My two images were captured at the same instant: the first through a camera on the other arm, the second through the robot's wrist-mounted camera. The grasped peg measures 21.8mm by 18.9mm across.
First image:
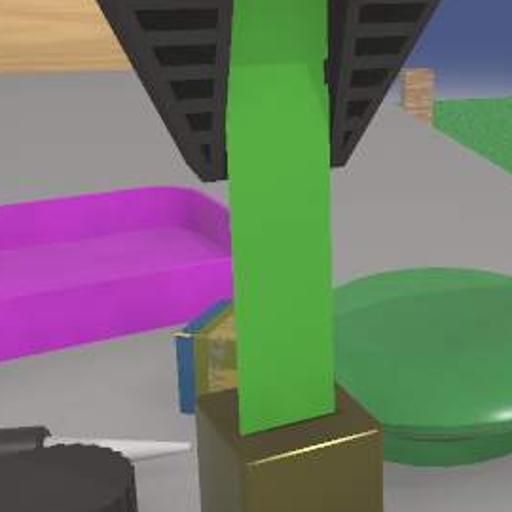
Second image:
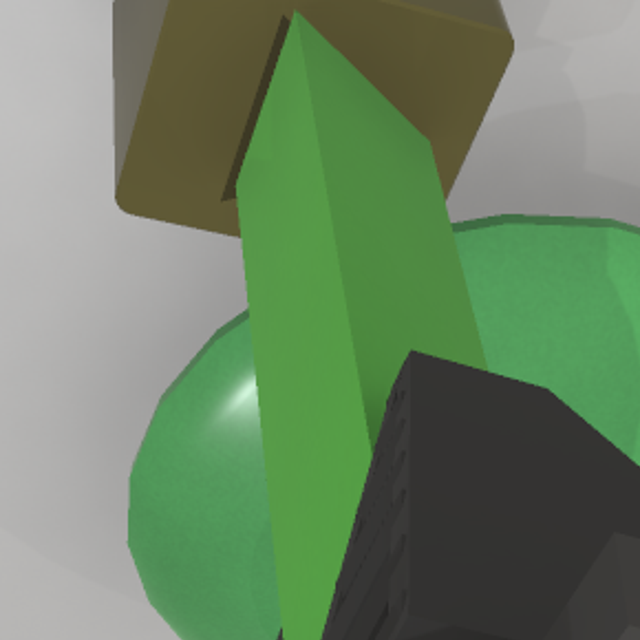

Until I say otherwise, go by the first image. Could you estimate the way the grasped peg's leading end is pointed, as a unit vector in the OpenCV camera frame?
[-0.03, 0.96, 0.28]
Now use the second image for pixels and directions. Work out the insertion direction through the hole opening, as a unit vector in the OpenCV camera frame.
[-0.12, -0.73, 0.67]
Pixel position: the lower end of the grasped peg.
(320, 115)
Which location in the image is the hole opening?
(310, 127)
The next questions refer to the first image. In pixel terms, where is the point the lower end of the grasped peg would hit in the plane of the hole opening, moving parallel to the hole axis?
(278, 412)
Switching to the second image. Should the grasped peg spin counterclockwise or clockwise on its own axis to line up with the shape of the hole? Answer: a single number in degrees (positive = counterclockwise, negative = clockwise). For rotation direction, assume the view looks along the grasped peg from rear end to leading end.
0
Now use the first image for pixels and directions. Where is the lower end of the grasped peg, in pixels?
(278, 411)
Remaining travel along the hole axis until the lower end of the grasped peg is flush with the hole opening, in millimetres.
0 mm
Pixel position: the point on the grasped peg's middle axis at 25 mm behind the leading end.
(274, 309)
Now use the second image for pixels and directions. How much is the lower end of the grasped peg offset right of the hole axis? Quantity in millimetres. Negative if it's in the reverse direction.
1
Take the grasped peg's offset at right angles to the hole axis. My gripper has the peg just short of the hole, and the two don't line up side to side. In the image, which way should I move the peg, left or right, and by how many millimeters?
Left, 1 mm
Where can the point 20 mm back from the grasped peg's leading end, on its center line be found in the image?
(340, 228)
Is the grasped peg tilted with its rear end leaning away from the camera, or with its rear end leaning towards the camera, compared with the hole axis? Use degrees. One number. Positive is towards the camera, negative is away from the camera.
0
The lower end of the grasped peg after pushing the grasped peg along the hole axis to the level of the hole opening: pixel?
(320, 114)
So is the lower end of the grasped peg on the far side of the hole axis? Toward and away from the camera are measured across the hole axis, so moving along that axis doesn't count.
No
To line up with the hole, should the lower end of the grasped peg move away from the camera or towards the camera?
Away
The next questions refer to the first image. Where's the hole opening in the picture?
(286, 411)
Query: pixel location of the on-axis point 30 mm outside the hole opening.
(282, 287)
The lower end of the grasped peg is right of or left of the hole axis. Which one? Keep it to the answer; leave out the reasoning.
Left
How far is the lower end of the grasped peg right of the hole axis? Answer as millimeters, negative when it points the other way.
-2
